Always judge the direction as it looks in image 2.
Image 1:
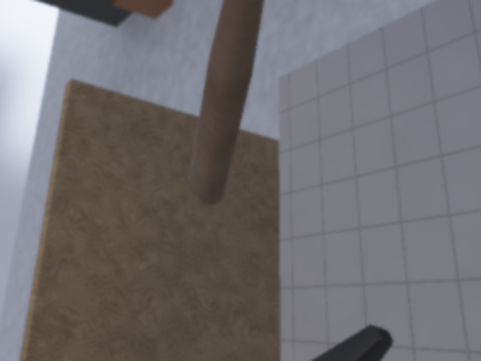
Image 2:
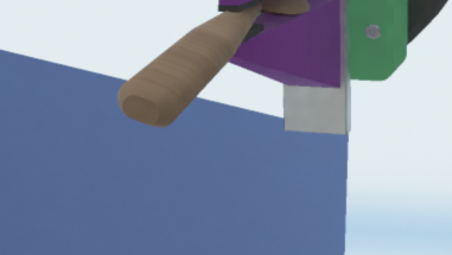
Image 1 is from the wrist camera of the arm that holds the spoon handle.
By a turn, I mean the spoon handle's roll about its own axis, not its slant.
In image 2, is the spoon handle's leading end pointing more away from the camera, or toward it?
Toward

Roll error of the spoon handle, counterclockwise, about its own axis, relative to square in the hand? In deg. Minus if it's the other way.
-21
